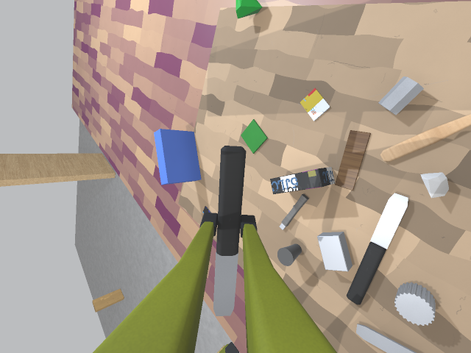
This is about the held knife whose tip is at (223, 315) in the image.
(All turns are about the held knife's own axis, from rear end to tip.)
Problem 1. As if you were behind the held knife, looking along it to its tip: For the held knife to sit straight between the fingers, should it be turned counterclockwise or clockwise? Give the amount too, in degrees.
Clockwise, 5.4°
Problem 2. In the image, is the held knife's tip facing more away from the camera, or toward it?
Away
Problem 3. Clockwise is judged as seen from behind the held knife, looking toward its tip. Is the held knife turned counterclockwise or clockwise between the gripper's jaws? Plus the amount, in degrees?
Counterclockwise, 5.4°
